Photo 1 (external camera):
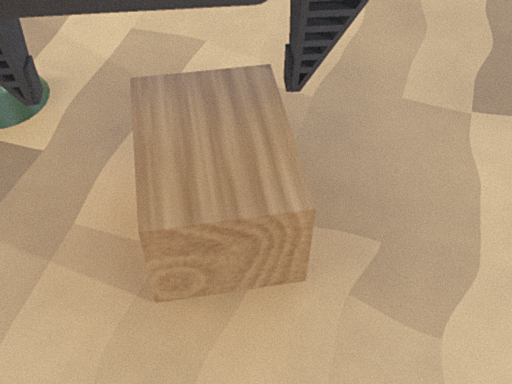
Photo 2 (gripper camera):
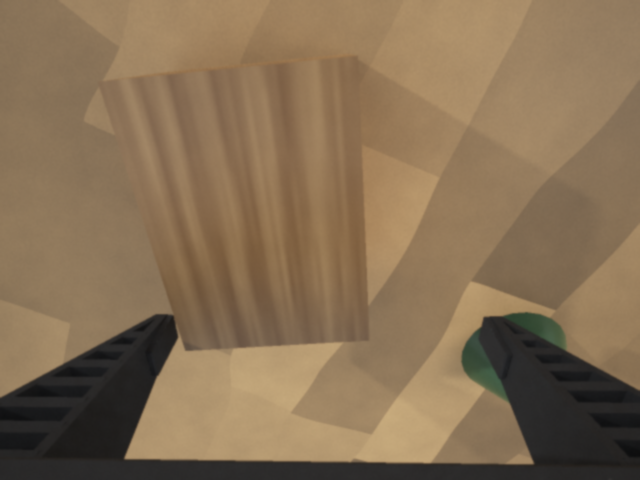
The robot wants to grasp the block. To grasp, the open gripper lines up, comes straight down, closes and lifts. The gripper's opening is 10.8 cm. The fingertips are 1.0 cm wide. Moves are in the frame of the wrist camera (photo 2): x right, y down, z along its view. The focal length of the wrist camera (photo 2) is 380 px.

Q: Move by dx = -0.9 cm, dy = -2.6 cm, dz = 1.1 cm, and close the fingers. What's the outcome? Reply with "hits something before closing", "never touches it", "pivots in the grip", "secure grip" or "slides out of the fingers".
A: secure grip
